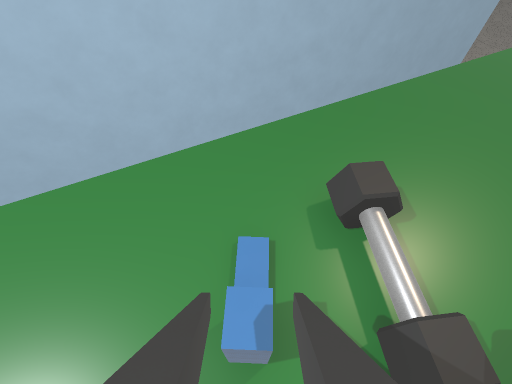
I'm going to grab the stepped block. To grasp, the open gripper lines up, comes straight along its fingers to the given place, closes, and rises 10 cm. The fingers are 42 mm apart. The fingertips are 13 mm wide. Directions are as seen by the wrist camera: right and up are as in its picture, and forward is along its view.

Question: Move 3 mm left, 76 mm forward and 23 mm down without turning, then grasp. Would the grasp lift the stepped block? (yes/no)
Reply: yes

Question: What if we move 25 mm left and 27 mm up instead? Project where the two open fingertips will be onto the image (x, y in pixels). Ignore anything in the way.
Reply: (161, 249) and (243, 249)

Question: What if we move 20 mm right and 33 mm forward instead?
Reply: (251, 282) and (318, 282)

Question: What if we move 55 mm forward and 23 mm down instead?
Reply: (223, 304) and (282, 304)

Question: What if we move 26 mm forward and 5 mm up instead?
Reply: (217, 276) and (287, 277)

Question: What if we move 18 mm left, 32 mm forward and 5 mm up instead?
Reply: (190, 274) and (257, 275)

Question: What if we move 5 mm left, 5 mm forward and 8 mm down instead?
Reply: (202, 315) and (282, 315)

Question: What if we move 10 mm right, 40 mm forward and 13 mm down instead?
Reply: (235, 298) and (299, 298)
